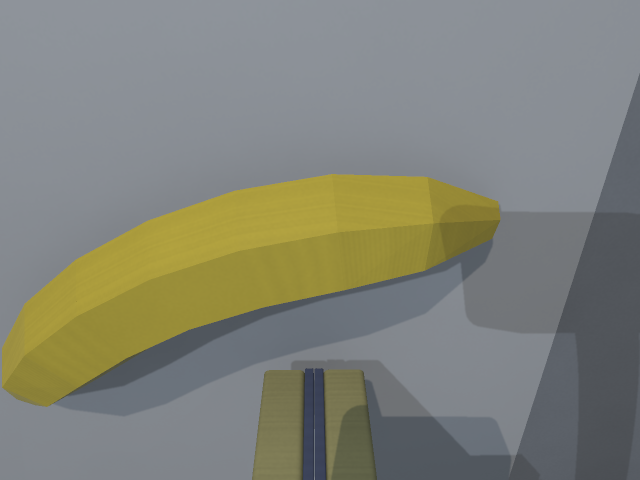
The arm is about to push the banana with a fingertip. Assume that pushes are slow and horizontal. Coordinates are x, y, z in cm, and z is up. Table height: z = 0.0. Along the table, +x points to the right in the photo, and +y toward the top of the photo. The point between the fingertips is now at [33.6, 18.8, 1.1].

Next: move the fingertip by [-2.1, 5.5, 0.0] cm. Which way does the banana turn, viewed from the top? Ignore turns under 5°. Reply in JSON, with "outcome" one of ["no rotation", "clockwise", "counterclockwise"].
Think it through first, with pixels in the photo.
The push goes from [314, 387] to [212, 201].
In the photo, it goes mostly up.
The center of mass is at [197, 284].
The push's line passes right of the center of mass.
Pushing up, right of the center of mass, turns it counterclockwise.
Answer: {"outcome": "counterclockwise"}

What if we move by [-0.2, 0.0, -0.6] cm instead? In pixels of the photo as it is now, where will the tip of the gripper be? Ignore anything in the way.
[307, 371]
